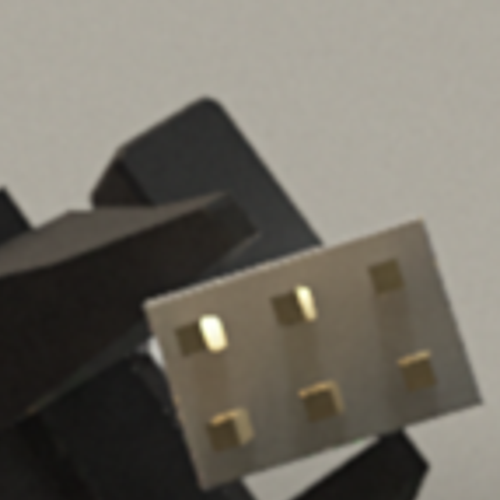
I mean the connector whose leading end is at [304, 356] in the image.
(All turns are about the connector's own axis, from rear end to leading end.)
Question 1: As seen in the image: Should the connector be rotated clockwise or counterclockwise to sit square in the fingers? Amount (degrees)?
18 degrees counterclockwise
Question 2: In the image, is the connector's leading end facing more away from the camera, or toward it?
toward
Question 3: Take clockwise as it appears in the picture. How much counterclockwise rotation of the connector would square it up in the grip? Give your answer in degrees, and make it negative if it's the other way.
18
